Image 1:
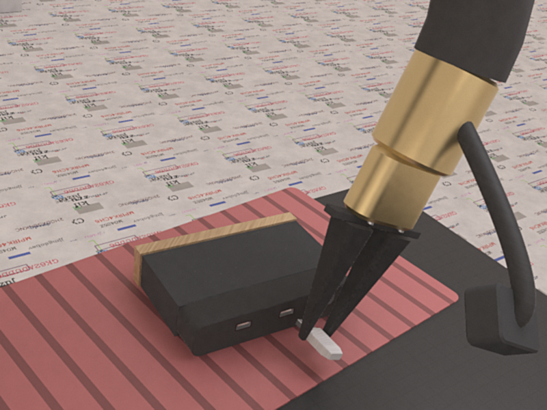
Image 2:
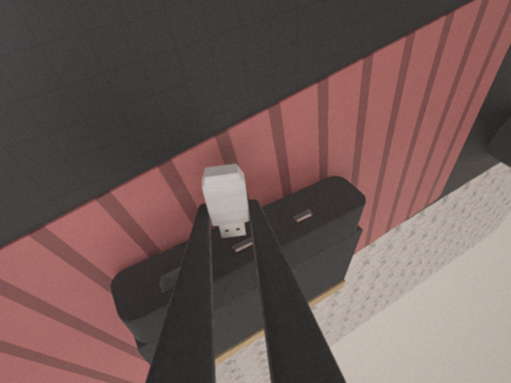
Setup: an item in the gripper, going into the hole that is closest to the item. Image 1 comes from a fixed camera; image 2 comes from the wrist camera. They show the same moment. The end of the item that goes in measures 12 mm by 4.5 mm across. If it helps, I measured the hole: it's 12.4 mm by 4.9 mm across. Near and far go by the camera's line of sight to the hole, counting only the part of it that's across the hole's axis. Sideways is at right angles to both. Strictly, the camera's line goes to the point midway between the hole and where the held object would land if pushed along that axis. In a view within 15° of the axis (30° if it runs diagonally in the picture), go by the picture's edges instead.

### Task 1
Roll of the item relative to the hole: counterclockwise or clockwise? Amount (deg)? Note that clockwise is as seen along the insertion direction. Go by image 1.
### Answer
24° clockwise
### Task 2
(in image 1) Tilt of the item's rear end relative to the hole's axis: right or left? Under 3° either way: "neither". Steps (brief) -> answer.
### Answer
Tip at [301, 321]
30 mm back along its center line: [325, 346]
If it were straight, that would be at [323, 346]
The difference has a component of 1.8 px right
At about 1.35 px/mm, that's 1.8 / 1.35 = 1.3 mm
Its rear end leans asin(1.3 / 30) = 2° that way, so its tip points left
Answer: neither
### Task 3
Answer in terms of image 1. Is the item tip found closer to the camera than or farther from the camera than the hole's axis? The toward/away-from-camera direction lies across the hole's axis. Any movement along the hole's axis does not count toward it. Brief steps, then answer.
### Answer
Image 1: tip at [301, 321], hole at [286, 312]
Image 2: tip at [233, 232], hole at [243, 244]
Let g be the gap along the axis, d the offset away from image 1's camera, and s the offset to the right in image 1
s ≈ 4.1 mm
In image 1 it looks 12.9 mm out along the axis: 0.8 g + 0.6 d = 12.9
In image 2 it looks -4.5 mm across the axis (right is positive): -0.89 d - 0.45 s = -4.5
Solving: g = 13.9 mm, d = 3.0 mm
Answer: Farther
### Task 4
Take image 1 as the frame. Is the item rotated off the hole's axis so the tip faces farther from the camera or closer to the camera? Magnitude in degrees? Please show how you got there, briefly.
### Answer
If it were straight, the item would be seen about 54° from end-on
It's seen about 56° from end-on
Its rear end leans 56 - 54 = 2° farther from the camera, so its tip points closer to the camera
Answer: 2° closer
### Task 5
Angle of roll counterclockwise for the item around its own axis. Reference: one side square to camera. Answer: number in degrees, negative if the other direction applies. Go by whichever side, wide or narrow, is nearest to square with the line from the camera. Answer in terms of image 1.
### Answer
27
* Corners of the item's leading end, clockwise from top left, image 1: [297, 319], [308, 319], [305, 324], [295, 323]
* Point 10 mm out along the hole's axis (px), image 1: [293, 320]
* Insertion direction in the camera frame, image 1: [-0.52, -0.50, 0.70]
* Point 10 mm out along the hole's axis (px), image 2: [242, 233]
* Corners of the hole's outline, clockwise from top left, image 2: [231, 246], [251, 236], [256, 242], [235, 253]
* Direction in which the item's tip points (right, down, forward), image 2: [0.07, 0.67, 0.74]
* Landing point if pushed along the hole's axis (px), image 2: [235, 248]
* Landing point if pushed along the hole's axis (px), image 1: [292, 311]
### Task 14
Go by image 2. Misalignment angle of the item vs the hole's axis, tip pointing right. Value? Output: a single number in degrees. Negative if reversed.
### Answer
3
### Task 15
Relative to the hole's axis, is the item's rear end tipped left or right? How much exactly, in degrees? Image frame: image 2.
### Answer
3° left
